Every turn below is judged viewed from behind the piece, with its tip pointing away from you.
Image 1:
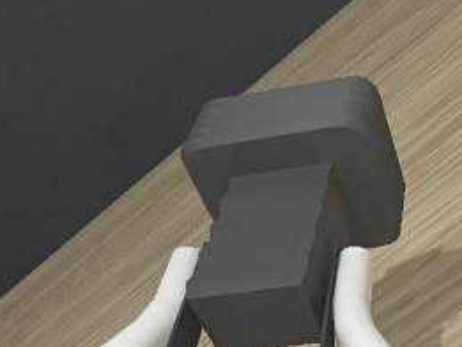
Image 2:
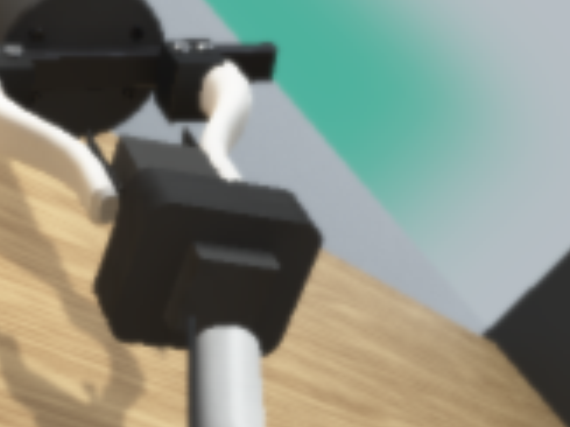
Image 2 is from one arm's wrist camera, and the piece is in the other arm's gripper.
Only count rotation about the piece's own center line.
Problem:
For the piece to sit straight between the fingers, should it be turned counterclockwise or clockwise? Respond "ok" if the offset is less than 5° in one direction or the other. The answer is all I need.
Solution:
clockwise
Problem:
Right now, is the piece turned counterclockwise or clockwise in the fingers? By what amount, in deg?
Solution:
counterclockwise, 12.0°
